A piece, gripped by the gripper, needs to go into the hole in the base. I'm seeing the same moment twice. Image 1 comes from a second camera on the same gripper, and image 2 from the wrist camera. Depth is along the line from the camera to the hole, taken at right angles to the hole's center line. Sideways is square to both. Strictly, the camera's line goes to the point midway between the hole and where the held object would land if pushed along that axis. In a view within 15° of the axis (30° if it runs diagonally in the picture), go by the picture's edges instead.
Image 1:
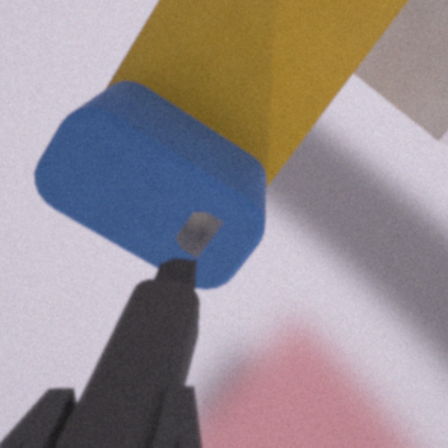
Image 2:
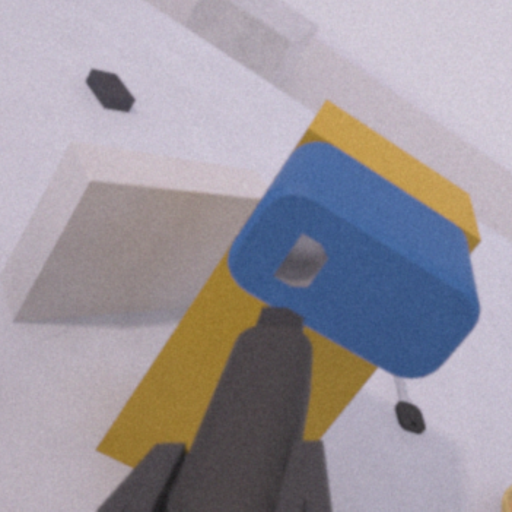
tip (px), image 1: (178, 281)
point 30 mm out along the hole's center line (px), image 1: (178, 298)
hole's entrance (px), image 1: (197, 232)
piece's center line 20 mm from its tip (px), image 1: (154, 347)
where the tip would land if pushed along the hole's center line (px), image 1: (195, 226)
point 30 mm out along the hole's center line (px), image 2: (274, 339)
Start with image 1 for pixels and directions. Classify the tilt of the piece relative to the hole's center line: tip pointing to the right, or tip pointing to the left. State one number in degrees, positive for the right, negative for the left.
2
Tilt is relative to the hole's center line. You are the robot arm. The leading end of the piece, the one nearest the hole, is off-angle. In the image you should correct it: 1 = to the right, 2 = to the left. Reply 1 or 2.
2
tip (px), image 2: (282, 336)
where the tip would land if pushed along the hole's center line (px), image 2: (305, 270)
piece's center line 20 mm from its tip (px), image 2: (263, 403)
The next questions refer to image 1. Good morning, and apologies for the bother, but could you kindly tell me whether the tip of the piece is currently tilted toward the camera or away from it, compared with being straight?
Toward
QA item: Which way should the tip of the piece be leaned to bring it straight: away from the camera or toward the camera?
The tip should be leaned 4° away from the camera.
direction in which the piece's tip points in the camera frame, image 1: [0.05, -0.37, 0.93]
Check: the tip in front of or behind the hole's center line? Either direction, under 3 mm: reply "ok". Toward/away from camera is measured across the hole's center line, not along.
ok
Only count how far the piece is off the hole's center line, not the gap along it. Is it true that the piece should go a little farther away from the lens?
Yes
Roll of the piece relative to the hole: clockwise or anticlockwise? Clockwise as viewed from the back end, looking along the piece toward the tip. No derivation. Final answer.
anticlockwise
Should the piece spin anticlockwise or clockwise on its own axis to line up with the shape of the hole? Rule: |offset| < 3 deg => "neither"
clockwise
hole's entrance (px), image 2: (302, 264)
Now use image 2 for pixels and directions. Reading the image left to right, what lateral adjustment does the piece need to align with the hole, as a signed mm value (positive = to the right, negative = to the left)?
-1.2 mm
